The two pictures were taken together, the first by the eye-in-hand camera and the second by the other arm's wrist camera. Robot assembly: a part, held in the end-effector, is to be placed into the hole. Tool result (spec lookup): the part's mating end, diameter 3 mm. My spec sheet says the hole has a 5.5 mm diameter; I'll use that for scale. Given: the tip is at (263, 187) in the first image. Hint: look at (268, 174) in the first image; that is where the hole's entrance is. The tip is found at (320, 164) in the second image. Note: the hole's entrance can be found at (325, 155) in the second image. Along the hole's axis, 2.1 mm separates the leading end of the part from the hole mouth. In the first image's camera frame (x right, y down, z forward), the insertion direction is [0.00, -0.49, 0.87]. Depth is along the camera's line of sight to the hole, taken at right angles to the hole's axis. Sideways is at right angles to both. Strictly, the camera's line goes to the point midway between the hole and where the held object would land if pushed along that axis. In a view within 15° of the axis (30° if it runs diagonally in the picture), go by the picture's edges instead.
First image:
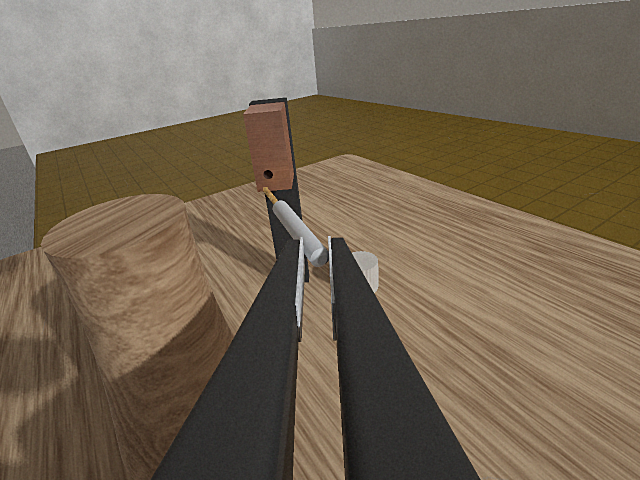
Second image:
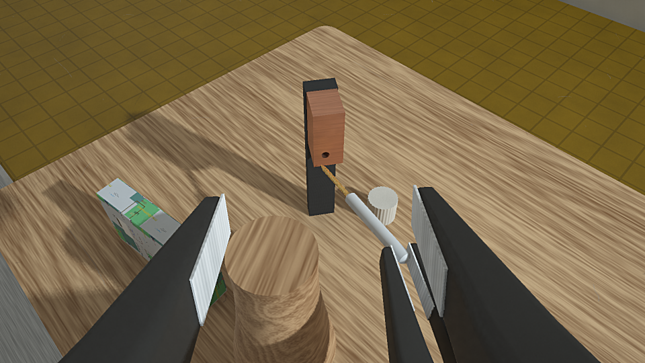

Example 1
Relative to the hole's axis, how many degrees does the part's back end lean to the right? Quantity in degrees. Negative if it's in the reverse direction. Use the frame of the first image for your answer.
+18

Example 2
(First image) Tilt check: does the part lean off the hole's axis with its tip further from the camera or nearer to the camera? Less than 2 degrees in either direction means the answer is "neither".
further

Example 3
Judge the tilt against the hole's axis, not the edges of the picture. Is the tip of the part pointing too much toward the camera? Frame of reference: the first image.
No

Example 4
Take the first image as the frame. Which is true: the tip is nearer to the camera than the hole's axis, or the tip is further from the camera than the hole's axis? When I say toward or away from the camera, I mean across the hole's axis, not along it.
further

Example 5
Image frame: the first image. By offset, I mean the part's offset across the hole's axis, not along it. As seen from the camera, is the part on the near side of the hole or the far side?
far
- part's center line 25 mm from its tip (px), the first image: (275, 201)
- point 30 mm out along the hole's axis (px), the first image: (261, 195)
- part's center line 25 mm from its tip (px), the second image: (341, 187)
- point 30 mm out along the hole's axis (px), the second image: (334, 188)
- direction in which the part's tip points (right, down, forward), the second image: [-0.53, -0.61, 0.59]
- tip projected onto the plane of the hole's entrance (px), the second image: (320, 162)
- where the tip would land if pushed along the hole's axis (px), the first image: (263, 185)
